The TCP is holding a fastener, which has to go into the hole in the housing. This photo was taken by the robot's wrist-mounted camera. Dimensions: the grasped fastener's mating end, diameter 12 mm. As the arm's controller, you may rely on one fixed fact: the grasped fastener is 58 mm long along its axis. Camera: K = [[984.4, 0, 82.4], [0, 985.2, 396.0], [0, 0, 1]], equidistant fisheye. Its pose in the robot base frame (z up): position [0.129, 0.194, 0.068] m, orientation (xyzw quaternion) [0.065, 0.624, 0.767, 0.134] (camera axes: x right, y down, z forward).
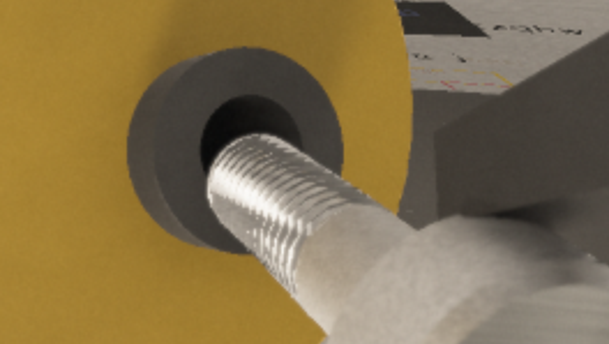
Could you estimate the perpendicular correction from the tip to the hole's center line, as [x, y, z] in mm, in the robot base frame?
[-0.1, 0.0, -3.7]
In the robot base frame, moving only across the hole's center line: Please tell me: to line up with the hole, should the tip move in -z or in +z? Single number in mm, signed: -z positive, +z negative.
4
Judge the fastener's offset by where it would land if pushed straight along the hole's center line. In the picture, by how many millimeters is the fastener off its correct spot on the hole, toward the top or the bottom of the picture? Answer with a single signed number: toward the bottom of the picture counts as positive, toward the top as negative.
+4 mm
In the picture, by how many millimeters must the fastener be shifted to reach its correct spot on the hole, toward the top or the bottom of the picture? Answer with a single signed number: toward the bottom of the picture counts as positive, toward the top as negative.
-4 mm
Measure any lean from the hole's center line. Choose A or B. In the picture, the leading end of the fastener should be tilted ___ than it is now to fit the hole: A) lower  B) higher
A
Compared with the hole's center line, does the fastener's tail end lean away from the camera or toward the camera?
Toward
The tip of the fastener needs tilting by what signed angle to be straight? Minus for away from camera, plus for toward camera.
+6°
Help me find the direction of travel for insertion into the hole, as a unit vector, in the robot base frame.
[0.53, 0.85, 0.00]
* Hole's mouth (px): (252, 151)
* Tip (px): (255, 183)
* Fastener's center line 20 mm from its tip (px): (322, 239)
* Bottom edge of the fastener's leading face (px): (250, 231)
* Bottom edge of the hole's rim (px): (251, 207)
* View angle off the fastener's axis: 25°
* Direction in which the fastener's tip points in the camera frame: [-0.16, -0.46, 0.87]
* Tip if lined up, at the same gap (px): (258, 151)
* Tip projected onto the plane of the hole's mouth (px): (249, 182)
